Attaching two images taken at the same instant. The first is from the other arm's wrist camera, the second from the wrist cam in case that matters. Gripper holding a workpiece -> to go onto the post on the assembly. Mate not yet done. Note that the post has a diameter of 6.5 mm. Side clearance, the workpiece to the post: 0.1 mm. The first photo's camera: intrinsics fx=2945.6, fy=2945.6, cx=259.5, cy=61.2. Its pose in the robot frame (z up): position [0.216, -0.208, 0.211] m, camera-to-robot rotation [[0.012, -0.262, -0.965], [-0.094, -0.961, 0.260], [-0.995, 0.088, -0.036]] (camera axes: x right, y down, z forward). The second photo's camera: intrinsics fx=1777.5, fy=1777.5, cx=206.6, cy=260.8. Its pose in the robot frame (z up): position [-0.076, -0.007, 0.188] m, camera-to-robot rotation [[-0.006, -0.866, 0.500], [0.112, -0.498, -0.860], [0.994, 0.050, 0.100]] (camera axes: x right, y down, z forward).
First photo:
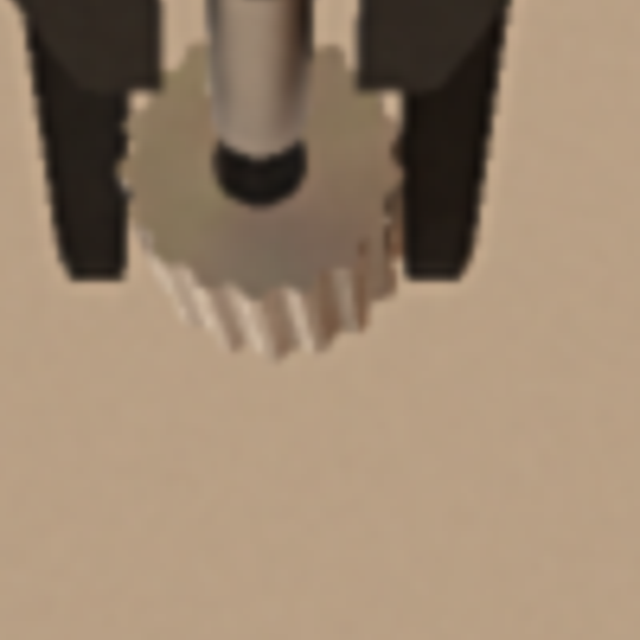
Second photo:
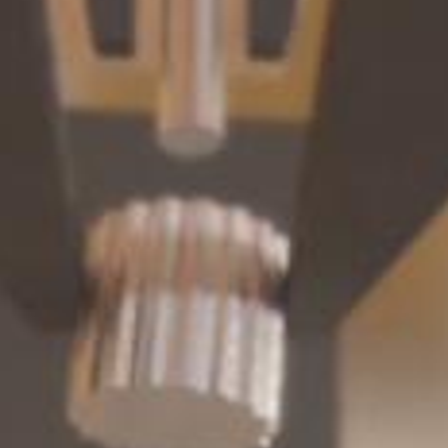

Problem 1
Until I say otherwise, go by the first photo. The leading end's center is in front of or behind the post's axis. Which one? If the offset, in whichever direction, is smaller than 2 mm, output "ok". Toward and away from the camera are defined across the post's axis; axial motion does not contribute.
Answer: ok
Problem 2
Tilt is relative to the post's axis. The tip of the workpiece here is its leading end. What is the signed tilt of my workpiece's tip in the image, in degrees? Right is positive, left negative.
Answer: -4°
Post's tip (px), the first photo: (259, 108)
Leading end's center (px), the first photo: (260, 160)
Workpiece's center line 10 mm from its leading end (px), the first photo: (270, 199)
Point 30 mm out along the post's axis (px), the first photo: (259, 226)
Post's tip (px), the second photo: (190, 140)
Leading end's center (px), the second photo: (188, 247)
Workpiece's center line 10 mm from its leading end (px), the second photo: (179, 337)
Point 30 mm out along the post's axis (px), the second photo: (186, 406)
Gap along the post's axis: 12.7 mm
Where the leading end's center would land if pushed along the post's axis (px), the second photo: (189, 139)
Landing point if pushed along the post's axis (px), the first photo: (260, 106)
